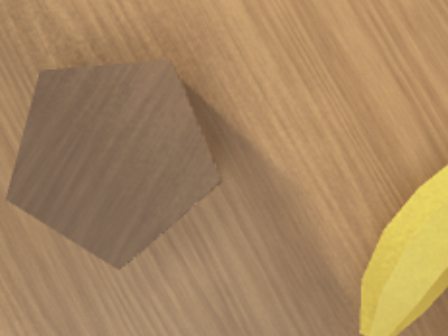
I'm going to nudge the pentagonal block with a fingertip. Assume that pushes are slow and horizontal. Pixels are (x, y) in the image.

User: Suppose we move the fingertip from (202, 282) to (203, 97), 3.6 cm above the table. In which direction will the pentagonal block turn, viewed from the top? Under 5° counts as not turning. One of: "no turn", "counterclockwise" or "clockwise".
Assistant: counterclockwise
